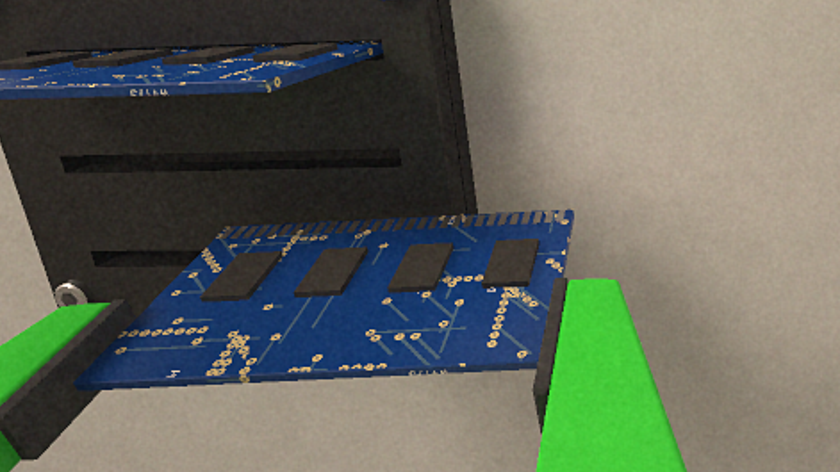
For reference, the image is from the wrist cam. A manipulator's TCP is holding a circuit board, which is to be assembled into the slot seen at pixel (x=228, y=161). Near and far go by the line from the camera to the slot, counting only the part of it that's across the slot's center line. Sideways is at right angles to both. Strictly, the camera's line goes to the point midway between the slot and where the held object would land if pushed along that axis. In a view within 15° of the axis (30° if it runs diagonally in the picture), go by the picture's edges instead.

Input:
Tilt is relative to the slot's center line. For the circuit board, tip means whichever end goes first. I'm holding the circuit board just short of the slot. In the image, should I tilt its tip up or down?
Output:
Down
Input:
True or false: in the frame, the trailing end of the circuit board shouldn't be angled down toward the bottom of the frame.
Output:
True
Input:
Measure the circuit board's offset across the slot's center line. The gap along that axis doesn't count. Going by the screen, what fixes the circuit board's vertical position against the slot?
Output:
Bring it higher
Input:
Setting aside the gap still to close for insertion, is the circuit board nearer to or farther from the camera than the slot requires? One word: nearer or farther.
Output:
nearer
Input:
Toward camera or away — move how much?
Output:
21.4 mm away from the camera.
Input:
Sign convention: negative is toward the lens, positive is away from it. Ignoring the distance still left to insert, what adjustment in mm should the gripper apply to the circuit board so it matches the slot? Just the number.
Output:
21.4
